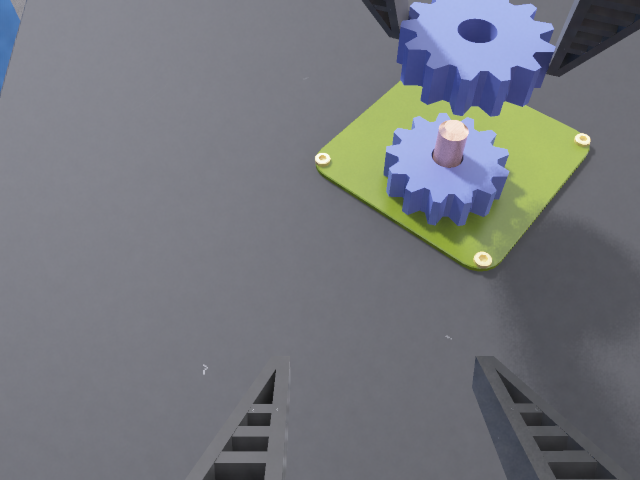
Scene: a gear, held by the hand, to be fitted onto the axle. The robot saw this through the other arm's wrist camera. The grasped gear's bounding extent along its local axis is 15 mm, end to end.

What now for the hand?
It's lined up and straight, so slide it straight on.
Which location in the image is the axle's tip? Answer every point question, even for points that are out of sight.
(454, 126)
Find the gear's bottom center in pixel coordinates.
(468, 66)
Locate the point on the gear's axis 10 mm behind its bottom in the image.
(474, 42)
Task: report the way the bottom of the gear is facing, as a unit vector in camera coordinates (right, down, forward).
[0.01, 0.57, 0.82]
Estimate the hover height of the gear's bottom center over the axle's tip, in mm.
28.7
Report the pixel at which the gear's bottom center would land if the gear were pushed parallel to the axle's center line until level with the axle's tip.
(454, 126)
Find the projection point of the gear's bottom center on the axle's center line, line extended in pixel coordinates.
(468, 67)
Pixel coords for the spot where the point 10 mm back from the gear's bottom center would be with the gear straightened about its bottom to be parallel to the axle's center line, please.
(474, 42)
